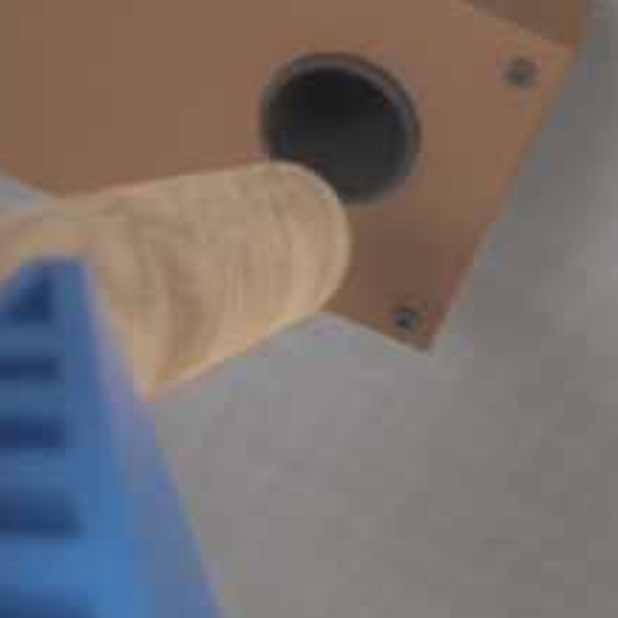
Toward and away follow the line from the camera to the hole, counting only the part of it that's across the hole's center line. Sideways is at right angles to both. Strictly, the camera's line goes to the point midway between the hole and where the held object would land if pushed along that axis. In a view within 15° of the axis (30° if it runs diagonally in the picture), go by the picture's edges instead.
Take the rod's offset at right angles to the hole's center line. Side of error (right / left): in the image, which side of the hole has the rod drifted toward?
Right
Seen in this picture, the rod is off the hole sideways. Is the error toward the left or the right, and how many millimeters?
Toward the right, 0.9 mm
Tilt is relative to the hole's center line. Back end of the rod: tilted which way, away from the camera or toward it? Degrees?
Toward the camera, 22.8°
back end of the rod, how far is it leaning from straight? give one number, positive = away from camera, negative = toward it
-22.8°
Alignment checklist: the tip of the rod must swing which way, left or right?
left
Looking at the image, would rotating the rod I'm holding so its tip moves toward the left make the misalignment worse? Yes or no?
No
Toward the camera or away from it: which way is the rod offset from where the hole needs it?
Toward
